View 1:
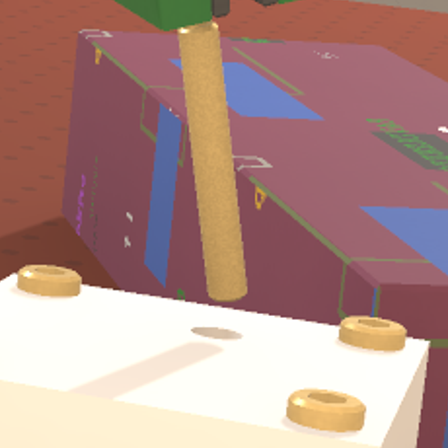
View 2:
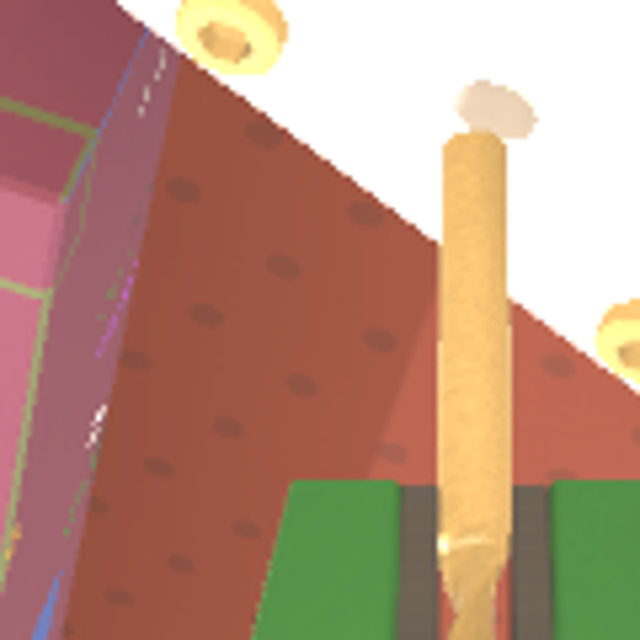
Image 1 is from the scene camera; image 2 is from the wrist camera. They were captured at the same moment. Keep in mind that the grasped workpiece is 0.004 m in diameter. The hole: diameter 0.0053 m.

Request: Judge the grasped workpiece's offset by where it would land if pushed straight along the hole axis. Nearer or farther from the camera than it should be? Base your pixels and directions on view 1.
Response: nearer
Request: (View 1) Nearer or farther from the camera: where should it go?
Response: farther
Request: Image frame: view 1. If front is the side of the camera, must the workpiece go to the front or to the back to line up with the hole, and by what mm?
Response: To the back, 1.0 mm.
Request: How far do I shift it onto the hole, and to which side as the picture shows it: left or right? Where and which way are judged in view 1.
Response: 0.7 mm to the left
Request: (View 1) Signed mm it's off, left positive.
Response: -0.7 mm
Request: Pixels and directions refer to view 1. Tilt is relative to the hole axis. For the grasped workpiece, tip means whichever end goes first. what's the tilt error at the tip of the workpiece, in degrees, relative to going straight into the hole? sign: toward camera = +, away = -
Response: -10°
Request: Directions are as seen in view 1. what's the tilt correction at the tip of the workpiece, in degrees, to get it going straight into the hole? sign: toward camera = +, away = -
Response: +10°
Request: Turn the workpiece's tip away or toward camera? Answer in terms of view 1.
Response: toward
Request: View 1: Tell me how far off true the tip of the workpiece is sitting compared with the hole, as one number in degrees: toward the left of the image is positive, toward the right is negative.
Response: -12°
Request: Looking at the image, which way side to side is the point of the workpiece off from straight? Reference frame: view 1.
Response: Right
